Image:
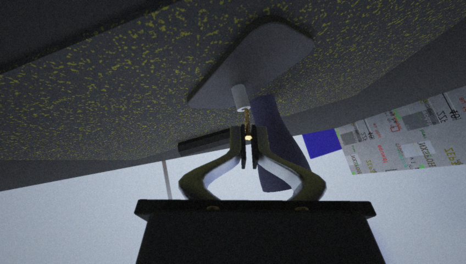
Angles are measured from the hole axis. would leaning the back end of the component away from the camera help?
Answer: yes
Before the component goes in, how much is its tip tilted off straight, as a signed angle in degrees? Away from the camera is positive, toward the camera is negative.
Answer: +29.1°
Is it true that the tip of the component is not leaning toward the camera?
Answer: Yes
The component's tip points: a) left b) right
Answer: b
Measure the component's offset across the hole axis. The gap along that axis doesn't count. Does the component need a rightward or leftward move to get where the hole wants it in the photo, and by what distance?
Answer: Leftward, 2 mm
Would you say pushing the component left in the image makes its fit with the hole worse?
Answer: No
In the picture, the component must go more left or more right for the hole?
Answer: More left
